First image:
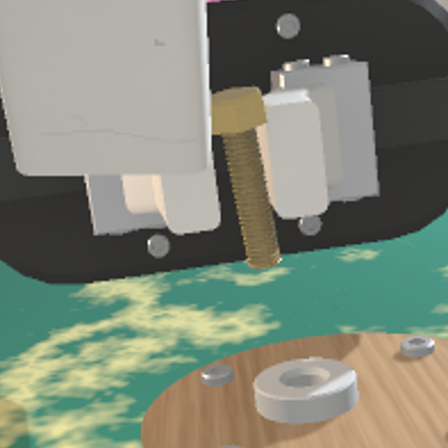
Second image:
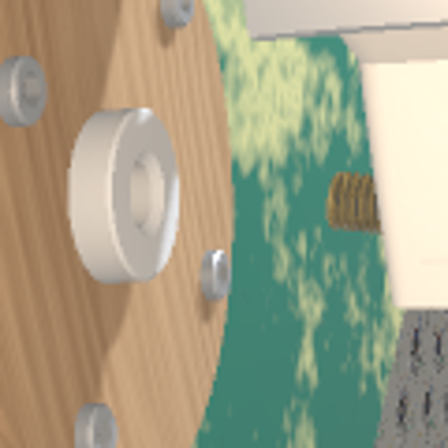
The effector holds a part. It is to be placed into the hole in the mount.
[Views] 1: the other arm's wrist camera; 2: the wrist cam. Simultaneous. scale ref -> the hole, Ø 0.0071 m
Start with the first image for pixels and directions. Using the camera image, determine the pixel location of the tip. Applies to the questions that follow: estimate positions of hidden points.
(265, 262)

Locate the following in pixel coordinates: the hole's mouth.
(304, 376)

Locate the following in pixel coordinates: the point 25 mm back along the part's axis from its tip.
(237, 122)

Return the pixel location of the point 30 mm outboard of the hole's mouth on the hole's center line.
(285, 214)

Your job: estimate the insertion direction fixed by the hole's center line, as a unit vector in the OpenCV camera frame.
[0.12, 0.95, 0.27]

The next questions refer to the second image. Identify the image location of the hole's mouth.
(147, 194)

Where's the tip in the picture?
(335, 199)

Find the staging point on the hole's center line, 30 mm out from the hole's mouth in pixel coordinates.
(423, 181)

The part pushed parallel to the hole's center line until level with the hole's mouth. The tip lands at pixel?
(131, 210)

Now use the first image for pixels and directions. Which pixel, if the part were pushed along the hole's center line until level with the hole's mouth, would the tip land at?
(279, 380)

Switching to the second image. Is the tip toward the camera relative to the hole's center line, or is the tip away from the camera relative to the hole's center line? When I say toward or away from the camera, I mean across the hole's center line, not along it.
Toward
